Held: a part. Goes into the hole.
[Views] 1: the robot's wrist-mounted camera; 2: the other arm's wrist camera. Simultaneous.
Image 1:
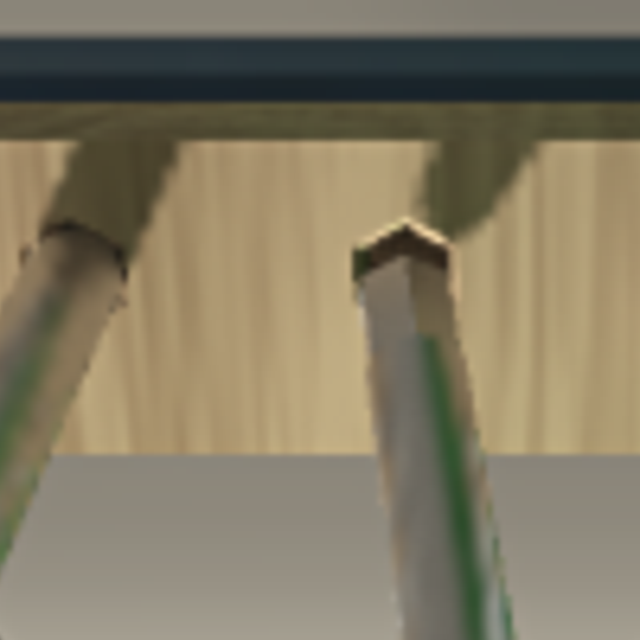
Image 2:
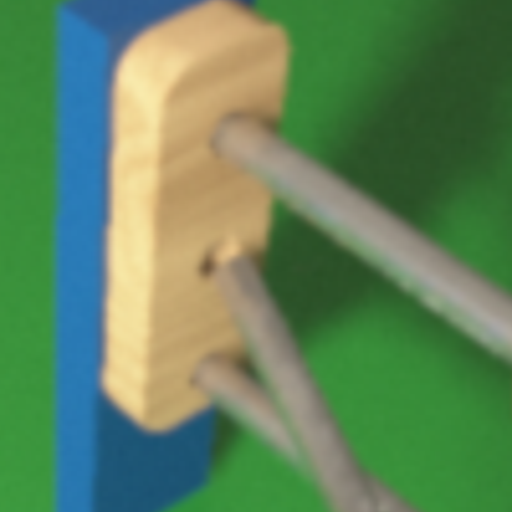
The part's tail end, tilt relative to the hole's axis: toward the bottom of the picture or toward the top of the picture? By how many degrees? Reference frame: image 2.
Down, 20 deg

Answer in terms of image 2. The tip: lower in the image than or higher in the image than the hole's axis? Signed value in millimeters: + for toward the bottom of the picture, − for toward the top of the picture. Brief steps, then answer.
Tip at (231, 268), hole at (219, 259)
Gap along the axis ≈ 3.2 mm
Pushed straight in, it lands at (219, 259)
Its miss has a component of 0.3 px toward the top of the picture
Scale that way ≈ 5.8 px/mm
Offset = 0.3 / 5.8 = 0.1 mm
=> -0.1

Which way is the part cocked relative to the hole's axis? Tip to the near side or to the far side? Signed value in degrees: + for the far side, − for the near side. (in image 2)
6

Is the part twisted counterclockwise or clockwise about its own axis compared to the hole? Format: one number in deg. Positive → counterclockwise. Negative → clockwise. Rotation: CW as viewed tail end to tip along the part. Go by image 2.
-2

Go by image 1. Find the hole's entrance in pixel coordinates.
(406, 275)

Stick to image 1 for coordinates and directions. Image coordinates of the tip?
(403, 289)

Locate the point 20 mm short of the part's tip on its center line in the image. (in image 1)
(430, 462)

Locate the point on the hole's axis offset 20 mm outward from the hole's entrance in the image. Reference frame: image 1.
(390, 371)

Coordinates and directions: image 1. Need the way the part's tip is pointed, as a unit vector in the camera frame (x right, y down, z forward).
[-0.14, -0.71, 0.69]

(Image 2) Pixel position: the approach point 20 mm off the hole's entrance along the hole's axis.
(298, 319)

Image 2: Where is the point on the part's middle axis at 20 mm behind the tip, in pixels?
(275, 354)

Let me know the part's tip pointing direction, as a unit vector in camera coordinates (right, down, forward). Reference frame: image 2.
[-0.29, -0.80, 0.53]

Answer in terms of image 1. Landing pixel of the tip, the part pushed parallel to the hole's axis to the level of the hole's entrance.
(406, 275)
